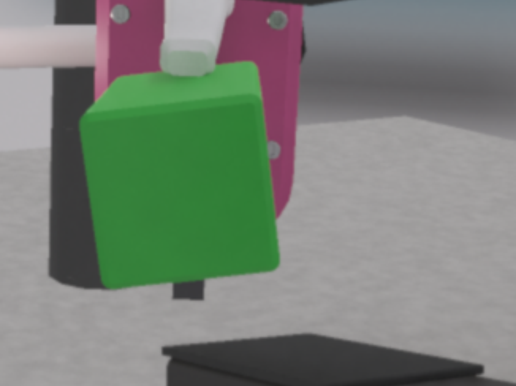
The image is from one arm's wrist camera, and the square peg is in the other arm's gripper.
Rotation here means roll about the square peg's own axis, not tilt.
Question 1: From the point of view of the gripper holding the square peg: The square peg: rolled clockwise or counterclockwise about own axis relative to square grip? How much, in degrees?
9° clockwise

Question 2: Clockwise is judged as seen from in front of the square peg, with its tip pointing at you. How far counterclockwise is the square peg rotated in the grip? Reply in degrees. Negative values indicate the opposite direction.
+9

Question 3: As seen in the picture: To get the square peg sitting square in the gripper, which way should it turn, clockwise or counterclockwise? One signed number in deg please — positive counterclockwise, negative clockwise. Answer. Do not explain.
-9

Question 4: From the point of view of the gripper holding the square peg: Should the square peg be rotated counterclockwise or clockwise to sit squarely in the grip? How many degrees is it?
9° counterclockwise
